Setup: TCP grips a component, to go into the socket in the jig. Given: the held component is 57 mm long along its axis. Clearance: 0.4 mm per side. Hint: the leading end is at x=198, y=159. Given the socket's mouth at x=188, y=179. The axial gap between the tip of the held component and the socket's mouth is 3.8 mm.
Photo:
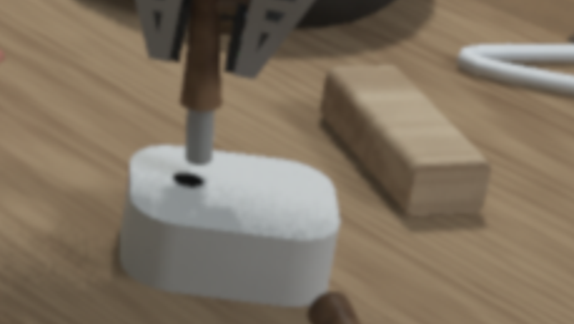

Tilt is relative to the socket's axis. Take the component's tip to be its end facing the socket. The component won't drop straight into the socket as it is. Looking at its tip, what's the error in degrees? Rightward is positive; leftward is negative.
+6°
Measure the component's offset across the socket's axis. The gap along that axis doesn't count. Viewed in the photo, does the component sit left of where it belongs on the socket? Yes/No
No
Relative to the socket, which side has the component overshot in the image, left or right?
Right
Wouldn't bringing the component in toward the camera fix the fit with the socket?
Yes
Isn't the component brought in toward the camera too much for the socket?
No
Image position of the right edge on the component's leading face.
x=212, y=160
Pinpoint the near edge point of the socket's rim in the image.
x=187, y=187
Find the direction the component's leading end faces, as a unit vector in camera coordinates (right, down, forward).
[-0.01, 0.95, 0.32]
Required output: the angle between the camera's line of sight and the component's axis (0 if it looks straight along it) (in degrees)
63 deg
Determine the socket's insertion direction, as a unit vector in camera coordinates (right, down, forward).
[-0.10, 0.94, 0.33]
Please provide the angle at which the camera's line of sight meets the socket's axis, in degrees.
62 deg
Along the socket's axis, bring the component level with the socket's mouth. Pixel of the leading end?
x=196, y=175
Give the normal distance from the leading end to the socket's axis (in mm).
3 mm
